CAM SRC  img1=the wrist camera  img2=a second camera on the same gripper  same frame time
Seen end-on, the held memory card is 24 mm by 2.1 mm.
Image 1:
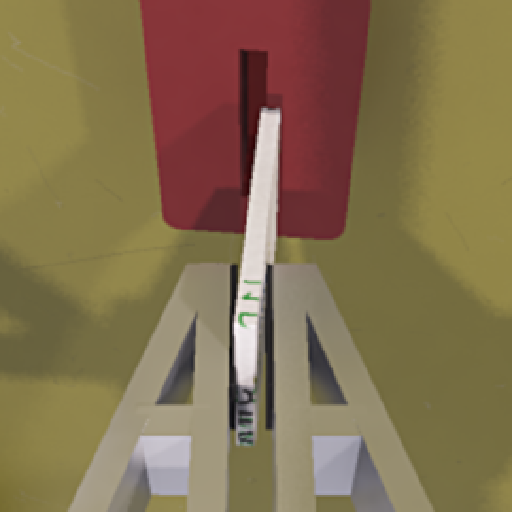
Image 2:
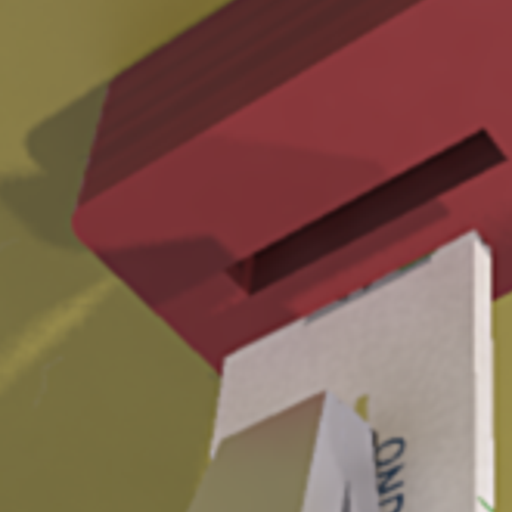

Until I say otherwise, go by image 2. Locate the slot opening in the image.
(360, 216)
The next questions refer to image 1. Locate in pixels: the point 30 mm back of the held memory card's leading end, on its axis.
(247, 376)
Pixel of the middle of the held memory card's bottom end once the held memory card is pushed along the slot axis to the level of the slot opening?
(273, 144)
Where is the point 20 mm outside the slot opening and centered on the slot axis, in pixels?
(237, 246)
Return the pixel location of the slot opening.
(253, 129)
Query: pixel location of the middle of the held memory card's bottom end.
(269, 179)
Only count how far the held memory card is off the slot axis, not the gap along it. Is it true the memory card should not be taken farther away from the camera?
Yes
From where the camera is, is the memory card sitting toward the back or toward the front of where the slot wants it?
back
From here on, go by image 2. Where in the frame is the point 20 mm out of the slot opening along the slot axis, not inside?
(346, 393)
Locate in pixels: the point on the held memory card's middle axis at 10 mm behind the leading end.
(345, 393)
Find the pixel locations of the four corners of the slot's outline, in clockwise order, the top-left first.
(222, 269), (484, 127), (508, 159), (249, 296)
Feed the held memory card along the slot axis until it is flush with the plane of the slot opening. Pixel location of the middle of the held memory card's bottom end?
(356, 250)
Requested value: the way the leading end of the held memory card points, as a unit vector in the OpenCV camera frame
[0.05, -0.74, 0.67]
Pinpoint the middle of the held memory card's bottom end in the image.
(352, 303)
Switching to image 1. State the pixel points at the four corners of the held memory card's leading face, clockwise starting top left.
(261, 106), (279, 107), (275, 241), (260, 240)
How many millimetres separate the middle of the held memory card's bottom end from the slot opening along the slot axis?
6 mm
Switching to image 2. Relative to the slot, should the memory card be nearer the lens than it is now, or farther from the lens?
Nearer
